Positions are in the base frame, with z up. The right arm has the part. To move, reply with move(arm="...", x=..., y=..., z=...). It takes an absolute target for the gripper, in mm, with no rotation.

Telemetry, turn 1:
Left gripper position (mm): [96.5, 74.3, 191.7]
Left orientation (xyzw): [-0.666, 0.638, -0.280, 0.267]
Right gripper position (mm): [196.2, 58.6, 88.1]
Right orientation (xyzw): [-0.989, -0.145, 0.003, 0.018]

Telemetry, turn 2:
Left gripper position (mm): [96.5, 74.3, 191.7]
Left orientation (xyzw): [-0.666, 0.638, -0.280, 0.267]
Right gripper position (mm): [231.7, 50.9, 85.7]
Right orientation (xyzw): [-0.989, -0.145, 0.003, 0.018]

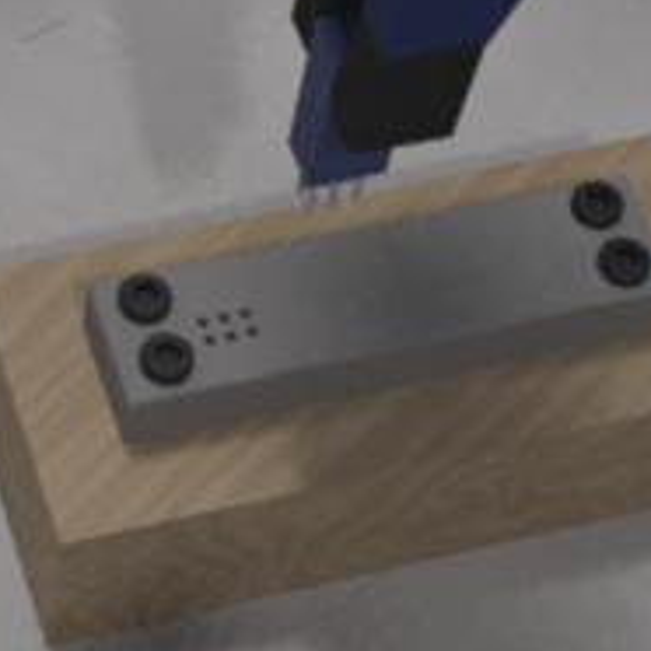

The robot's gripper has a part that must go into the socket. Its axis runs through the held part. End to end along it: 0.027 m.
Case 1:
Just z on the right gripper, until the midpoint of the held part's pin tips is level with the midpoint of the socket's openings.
move(arm="right", x=231.7, y=50.9, z=55.5)
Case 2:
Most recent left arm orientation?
[-0.666, 0.638, -0.280, 0.267]
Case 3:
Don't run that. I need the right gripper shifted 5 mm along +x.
move(arm="right", x=236.7, y=50.9, z=85.7)
